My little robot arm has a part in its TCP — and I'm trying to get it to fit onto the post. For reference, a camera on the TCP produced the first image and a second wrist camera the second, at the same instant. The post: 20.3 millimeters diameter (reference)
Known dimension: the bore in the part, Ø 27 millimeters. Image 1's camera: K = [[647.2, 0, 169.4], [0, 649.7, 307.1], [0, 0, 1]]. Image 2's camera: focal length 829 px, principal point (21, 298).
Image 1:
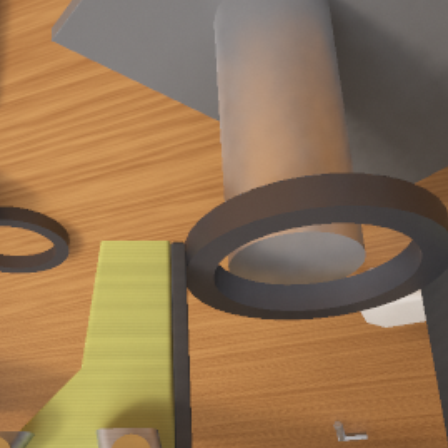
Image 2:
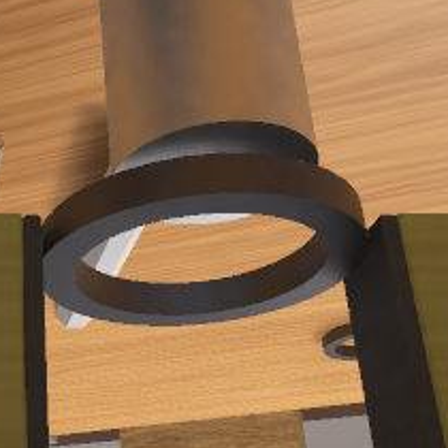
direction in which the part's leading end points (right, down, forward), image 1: [-0.02, -0.93, 0.37]
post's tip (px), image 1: (296, 264)
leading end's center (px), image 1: (311, 244)
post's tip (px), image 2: (213, 178)
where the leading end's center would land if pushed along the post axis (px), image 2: (192, 222)
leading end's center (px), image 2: (193, 235)
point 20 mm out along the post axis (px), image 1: (309, 394)
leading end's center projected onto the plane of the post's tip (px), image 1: (310, 233)
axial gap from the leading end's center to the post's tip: 1.6 mm
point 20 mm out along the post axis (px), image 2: (236, 368)
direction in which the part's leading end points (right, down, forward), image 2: [-0.02, -0.93, 0.37]
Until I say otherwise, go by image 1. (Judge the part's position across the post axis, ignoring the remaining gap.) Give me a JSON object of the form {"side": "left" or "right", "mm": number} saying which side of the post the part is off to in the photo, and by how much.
{"side": "right", "mm": 2.5}
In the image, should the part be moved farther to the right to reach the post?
No
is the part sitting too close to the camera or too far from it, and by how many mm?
too close to the camera, 9.3 mm
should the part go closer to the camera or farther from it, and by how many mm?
farther from the camera, 9.3 mm
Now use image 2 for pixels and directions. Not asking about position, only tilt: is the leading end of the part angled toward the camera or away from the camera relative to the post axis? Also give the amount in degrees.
0°
